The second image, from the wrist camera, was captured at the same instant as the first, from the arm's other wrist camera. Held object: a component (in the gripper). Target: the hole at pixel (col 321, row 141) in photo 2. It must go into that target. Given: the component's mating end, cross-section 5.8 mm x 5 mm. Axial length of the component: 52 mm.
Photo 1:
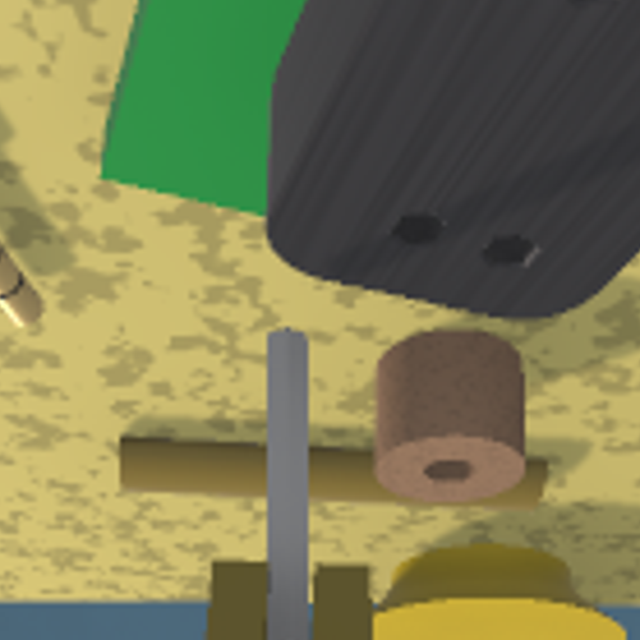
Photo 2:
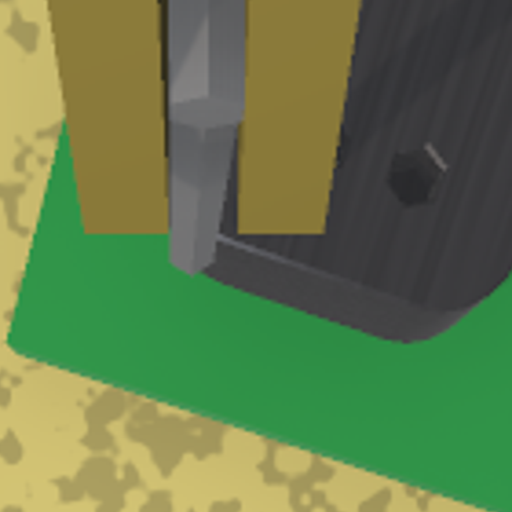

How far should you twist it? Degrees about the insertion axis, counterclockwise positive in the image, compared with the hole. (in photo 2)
-18
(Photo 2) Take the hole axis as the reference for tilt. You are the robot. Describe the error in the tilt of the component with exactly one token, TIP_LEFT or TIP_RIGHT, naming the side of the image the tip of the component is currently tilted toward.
TIP_LEFT
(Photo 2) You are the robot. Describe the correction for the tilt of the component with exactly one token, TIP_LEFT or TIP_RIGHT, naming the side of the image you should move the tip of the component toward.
TIP_RIGHT
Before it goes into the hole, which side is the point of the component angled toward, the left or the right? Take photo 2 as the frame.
It's angled toward the left.
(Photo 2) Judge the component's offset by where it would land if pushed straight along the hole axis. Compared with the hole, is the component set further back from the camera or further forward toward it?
Further forward
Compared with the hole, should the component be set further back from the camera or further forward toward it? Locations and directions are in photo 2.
Further back
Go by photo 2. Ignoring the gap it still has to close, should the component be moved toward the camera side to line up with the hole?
No
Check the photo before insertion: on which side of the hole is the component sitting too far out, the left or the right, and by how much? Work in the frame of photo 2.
The left, 13 mm
